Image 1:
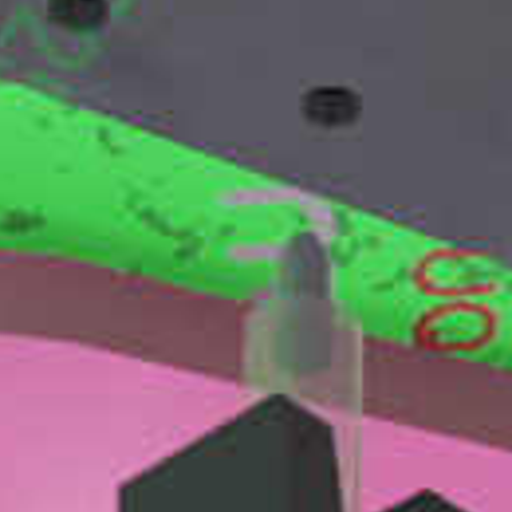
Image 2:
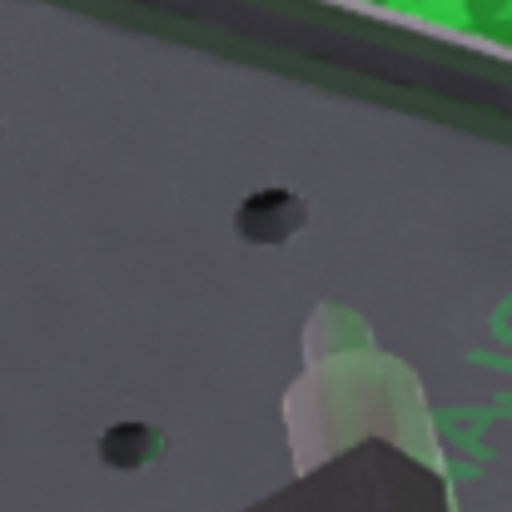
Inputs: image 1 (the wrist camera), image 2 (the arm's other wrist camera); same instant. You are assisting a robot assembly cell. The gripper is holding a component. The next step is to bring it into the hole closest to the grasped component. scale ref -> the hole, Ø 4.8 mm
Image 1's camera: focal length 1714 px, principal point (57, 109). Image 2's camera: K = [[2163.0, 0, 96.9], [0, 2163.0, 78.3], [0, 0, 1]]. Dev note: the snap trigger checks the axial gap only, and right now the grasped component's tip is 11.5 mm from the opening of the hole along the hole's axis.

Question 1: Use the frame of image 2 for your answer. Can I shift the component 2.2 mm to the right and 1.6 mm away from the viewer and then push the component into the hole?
No. That move goes the wrong way. Shift the component 2.2 mm to the left and 1.6 mm away from the viewer. Then push it straight in.
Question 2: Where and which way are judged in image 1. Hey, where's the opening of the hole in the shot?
(331, 108)
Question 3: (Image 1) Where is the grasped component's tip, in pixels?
(303, 237)
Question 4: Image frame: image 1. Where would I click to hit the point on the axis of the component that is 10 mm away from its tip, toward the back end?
(302, 350)
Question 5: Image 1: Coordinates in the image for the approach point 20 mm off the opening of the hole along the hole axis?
(330, 317)
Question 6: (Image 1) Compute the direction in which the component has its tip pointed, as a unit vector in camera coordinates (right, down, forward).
[0.10, -0.76, 0.64]
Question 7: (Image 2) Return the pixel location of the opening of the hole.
(271, 218)
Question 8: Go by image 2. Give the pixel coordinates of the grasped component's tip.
(329, 311)
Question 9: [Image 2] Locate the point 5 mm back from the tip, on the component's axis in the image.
(343, 366)
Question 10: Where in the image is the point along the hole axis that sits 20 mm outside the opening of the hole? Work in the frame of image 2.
(322, 436)
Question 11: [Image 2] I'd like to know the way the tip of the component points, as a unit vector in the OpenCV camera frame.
[-0.09, -0.58, 0.81]
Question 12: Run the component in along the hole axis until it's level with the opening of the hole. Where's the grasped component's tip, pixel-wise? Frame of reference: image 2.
(299, 193)
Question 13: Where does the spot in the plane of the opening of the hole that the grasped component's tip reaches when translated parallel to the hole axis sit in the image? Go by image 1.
(305, 123)
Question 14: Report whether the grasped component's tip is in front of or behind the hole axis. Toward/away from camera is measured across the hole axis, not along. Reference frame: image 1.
Behind
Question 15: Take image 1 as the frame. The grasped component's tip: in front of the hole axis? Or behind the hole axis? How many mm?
Behind, 1.9 mm
